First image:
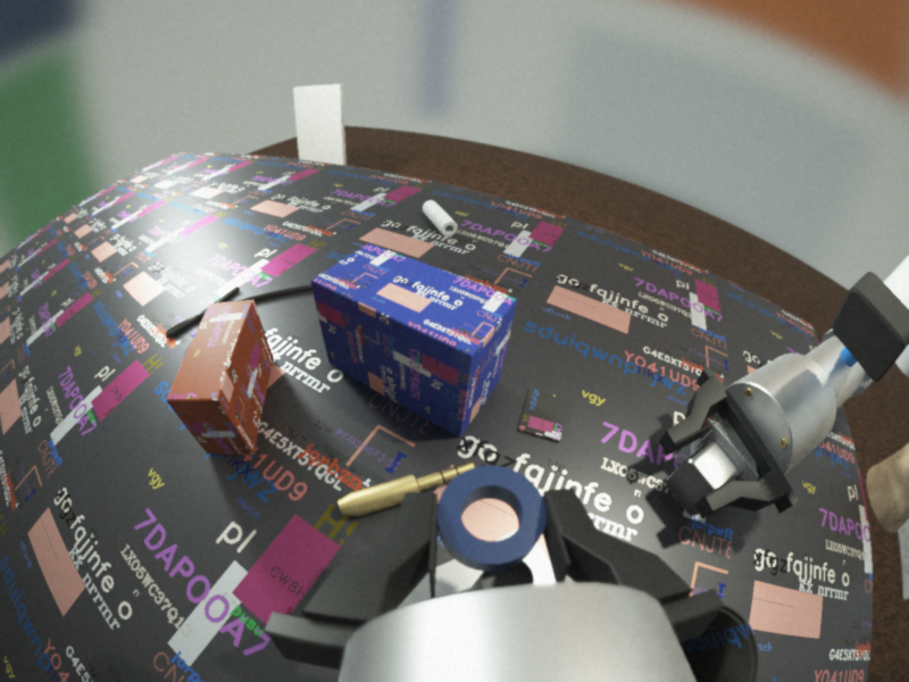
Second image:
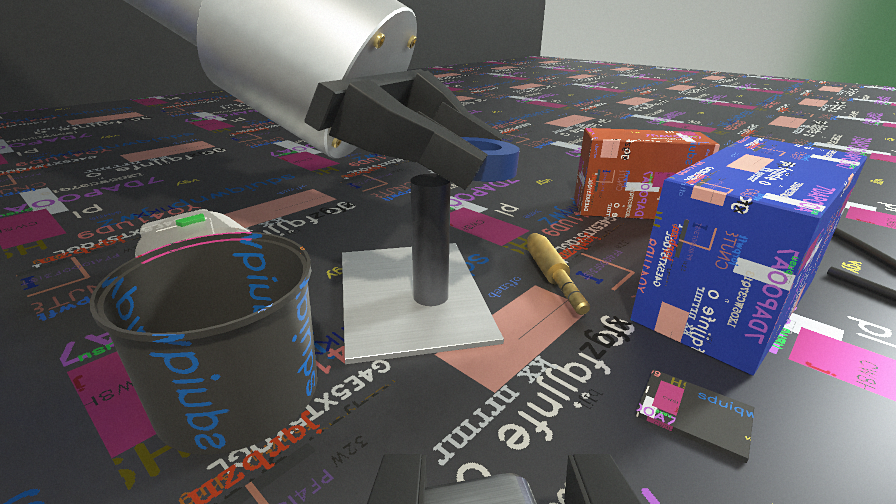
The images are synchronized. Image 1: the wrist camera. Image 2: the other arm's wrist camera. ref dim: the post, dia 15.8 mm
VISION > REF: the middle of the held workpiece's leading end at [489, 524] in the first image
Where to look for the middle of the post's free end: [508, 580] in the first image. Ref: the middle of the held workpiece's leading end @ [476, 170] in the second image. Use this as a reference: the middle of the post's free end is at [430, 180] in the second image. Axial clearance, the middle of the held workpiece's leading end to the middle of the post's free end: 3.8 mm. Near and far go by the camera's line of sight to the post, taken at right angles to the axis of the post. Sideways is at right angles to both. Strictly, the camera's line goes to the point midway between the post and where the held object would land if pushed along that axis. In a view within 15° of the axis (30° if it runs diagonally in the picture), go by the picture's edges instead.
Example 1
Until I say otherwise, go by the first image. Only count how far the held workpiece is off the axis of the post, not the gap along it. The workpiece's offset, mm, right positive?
-14.8 mm
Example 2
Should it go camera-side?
Yes.
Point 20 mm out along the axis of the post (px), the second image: [430, 128]
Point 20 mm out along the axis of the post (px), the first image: [524, 566]
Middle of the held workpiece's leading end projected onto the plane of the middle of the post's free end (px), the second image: [476, 180]
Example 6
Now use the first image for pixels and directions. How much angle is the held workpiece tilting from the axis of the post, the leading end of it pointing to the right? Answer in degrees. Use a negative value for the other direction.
+4
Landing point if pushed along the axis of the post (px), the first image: [487, 527]
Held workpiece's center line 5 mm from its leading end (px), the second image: [478, 158]
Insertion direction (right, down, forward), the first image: [-0.07, 0.72, 0.69]
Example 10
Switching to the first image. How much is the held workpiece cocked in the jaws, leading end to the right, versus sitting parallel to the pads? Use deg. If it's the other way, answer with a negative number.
0
